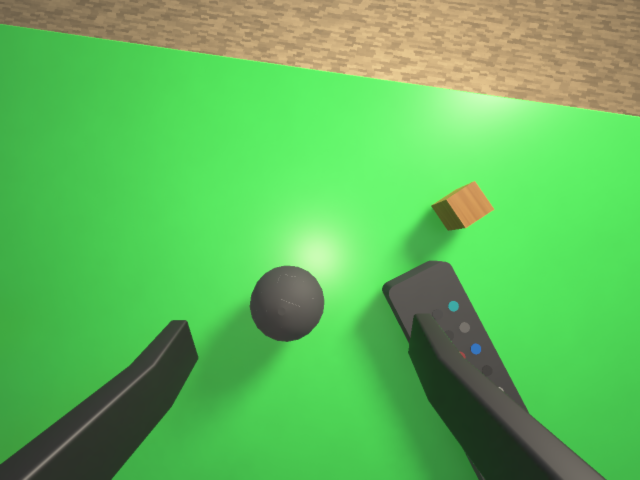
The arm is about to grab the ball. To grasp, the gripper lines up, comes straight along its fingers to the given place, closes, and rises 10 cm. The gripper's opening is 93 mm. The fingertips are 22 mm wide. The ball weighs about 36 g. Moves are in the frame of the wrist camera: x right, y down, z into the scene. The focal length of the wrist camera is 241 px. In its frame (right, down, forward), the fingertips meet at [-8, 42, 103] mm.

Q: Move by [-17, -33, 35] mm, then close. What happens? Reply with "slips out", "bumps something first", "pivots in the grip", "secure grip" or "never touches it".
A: never touches it
